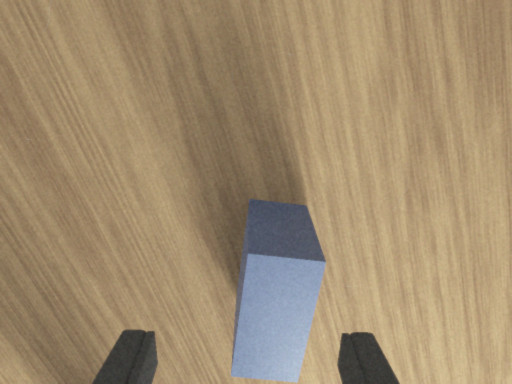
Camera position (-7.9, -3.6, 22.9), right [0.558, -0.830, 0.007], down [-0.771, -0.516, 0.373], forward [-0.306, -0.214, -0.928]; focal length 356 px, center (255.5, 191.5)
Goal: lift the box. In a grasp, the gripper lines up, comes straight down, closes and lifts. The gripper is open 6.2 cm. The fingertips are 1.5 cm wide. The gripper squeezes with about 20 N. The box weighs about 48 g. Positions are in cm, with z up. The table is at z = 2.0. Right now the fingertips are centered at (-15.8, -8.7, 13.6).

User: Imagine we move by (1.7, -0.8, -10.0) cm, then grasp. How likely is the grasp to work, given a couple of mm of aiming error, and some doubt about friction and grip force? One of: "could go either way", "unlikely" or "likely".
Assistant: could go either way
